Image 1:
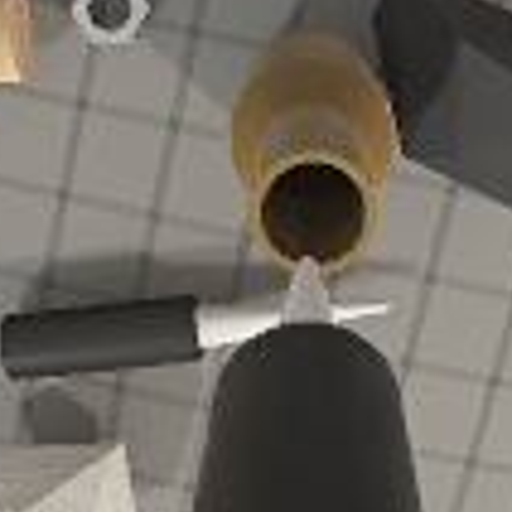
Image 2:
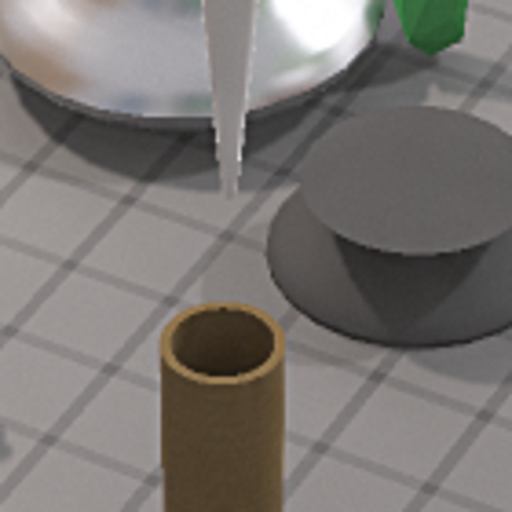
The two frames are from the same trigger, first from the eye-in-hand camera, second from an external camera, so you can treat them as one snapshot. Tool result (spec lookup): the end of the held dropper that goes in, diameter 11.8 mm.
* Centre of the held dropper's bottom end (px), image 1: [306, 264]
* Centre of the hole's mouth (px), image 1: [313, 214]
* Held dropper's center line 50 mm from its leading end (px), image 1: [307, 391]
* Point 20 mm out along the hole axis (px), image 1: [314, 243]
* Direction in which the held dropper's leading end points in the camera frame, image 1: [0.00, -0.19, 0.98]
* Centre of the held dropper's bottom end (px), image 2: [229, 194]
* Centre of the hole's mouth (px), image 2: [222, 342]
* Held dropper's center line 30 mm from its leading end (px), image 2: [230, 47]
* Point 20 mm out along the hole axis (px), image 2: [222, 252]
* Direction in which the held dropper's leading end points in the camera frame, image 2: [0.03, 0.70, 0.71]
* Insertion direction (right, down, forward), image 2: [0.04, 0.70, 0.72]
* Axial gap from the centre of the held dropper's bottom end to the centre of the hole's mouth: 0.0327 m
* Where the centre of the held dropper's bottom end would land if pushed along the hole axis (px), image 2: [229, 343]
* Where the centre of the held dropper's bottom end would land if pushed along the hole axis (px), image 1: [306, 214]
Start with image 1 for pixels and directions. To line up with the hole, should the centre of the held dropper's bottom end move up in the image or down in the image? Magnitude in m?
0.0000 m
